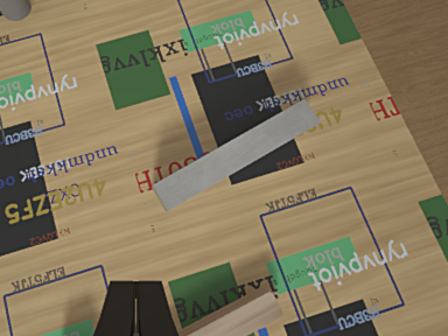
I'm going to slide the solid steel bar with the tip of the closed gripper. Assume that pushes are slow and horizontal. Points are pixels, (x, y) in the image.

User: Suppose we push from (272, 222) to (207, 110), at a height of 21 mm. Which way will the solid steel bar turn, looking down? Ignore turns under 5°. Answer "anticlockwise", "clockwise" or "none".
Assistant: clockwise
